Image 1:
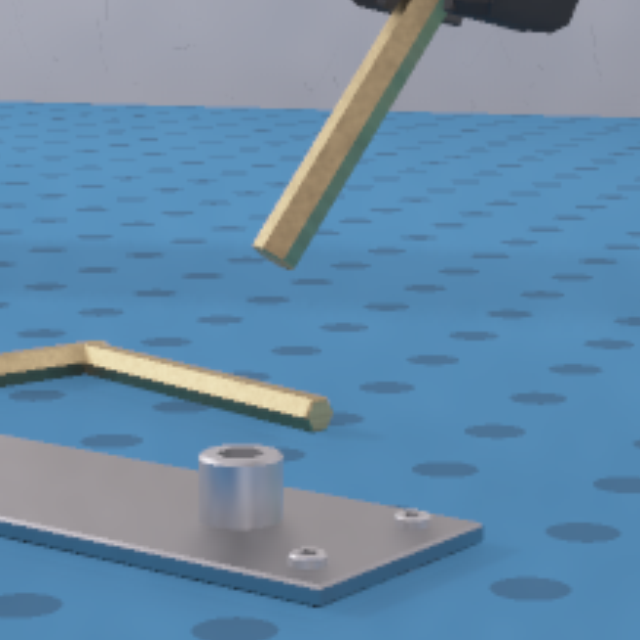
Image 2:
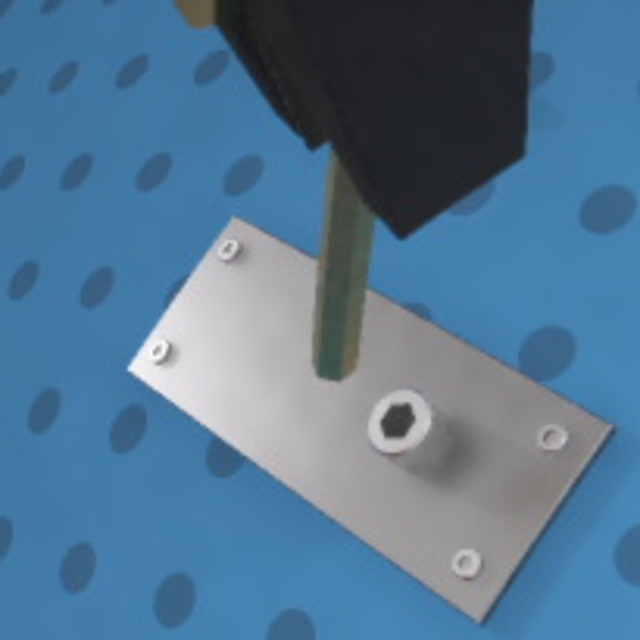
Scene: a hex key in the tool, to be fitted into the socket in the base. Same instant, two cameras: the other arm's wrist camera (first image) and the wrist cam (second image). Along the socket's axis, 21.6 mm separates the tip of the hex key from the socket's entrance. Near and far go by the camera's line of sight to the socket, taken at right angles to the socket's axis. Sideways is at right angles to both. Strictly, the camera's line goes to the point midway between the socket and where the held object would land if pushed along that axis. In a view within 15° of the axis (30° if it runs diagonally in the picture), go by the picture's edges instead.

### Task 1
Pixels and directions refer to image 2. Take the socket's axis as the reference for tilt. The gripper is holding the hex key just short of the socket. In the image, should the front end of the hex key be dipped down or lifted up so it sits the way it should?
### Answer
up

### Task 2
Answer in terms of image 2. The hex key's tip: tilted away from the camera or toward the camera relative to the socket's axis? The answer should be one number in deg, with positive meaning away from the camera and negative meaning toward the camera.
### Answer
15

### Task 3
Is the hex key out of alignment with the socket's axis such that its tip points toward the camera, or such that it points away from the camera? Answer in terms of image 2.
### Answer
Away

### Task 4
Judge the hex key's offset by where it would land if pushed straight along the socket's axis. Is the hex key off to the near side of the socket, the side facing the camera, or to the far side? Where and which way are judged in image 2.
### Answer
near

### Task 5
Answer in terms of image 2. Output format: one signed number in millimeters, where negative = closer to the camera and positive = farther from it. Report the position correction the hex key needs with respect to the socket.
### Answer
4.3
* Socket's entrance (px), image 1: (240, 453)
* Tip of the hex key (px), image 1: (271, 259)
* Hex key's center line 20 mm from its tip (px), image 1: (366, 101)
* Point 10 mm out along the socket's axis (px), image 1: (240, 362)
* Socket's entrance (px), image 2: (397, 421)
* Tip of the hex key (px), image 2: (334, 366)
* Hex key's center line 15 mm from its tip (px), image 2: (342, 268)
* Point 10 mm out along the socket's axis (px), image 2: (359, 390)
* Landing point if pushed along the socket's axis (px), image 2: (421, 435)
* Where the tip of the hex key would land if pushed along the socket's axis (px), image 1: (272, 458)
